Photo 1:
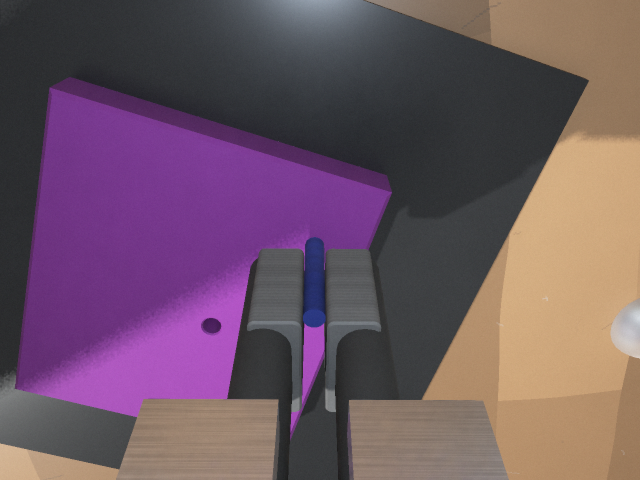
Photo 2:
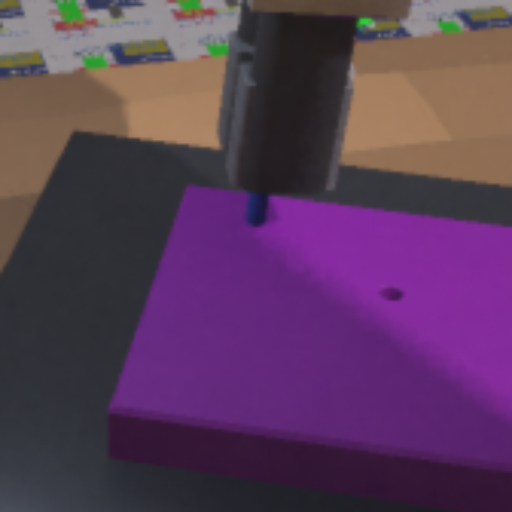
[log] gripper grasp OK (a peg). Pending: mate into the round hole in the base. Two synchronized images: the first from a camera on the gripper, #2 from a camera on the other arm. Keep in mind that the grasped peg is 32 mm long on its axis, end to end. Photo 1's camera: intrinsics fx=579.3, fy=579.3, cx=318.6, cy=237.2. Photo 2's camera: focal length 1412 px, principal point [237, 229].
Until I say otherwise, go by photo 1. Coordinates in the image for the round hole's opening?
[211, 326]
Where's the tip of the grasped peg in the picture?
[314, 245]
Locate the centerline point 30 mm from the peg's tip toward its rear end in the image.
[314, 312]
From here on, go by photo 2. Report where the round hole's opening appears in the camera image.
[391, 292]
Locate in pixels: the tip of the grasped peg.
[255, 220]
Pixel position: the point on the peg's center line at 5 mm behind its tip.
[257, 203]
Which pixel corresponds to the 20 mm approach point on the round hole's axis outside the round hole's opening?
[401, 223]
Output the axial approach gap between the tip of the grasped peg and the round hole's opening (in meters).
0.0012 m
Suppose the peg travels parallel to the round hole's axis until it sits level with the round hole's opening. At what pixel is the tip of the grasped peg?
[255, 224]
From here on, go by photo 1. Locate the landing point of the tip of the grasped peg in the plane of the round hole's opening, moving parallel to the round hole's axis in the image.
[314, 243]
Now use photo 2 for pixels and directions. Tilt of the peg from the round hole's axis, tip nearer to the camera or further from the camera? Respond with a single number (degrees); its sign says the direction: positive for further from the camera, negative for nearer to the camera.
-1
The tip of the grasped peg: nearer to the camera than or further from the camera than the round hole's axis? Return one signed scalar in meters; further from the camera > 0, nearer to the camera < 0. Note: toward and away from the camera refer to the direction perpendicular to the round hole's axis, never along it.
0.0224
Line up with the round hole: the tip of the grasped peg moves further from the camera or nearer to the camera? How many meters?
Nearer, 0.0224 m
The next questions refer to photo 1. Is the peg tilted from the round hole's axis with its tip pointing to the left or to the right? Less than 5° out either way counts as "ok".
ok
